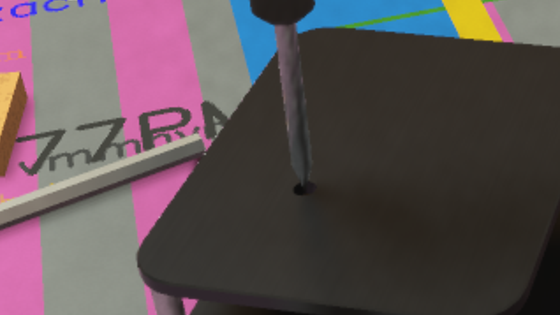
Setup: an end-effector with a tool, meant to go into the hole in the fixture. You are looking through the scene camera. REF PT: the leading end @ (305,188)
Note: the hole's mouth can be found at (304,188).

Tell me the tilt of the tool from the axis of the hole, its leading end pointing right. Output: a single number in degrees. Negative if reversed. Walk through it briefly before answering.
Leading end at (305,188)
30 mm back along its center line: (288,53)
If it were straight, that would be at (281,55)
The difference has a component of 7.1 px right
At about 5.72 px/mm, that's 7.1 / 5.72 = 1.2 mm
Its tail end leans asin(1.2 / 30) = 2° that way, so its leading end points left
So: -2
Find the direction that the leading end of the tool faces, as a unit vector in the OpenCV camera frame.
[-0.02, 0.83, 0.55]
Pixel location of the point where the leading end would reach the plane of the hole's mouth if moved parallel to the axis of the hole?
(305,189)
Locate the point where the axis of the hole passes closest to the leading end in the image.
(304,187)
